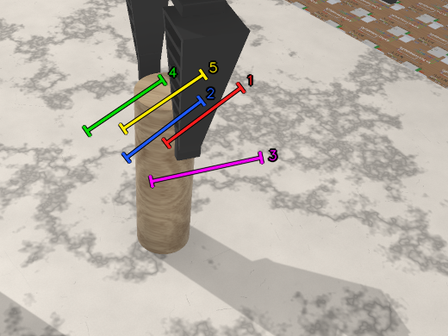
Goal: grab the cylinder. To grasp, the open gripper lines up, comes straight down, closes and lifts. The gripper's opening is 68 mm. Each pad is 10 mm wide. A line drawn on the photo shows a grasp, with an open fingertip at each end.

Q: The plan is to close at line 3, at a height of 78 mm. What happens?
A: A finger catches its edge, and pushes it aside.
